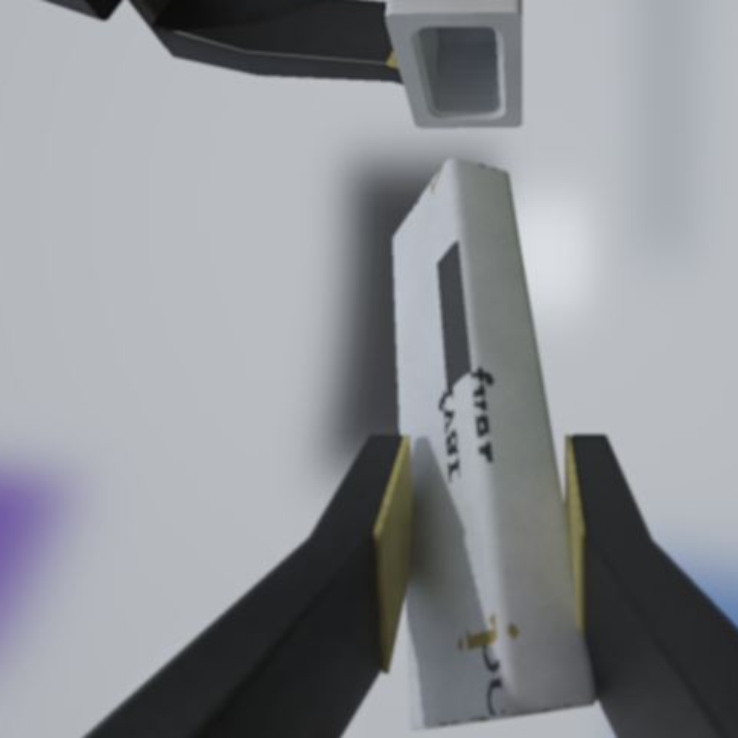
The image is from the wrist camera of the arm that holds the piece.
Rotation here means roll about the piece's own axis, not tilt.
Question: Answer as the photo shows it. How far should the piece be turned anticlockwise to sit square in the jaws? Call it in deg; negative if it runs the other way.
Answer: 30
